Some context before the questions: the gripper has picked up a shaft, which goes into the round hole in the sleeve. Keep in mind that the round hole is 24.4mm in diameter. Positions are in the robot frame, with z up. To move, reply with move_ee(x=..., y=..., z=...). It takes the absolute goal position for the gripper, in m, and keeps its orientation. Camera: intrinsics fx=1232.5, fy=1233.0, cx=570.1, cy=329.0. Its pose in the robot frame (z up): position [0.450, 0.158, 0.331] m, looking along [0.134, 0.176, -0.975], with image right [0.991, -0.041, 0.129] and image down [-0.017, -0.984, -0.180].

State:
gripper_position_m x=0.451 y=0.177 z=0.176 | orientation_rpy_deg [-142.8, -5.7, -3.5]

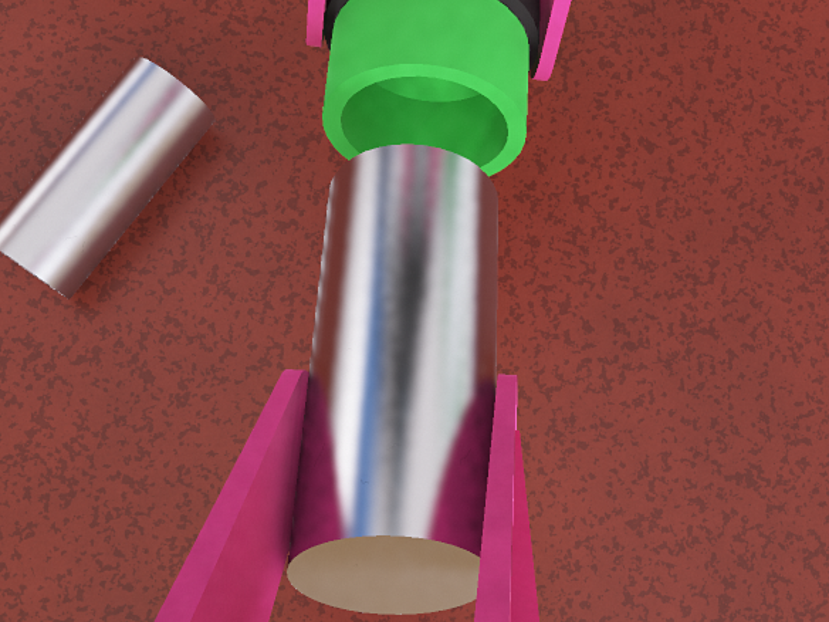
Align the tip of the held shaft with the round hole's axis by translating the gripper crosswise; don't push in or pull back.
move_ee(x=0.452, y=0.176, z=0.172)
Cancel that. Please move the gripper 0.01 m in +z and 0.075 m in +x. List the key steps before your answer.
Now at x=0.451 y=0.177 z=0.176
Move by x=0.075 y=0.000 z=0.010
x: 0.451 + 0.075 = 0.526
y: 0.177 + 0.000 = 0.177
z: 0.176 + 0.010 = 0.186
Answer: move_ee(x=0.526, y=0.177, z=0.186)
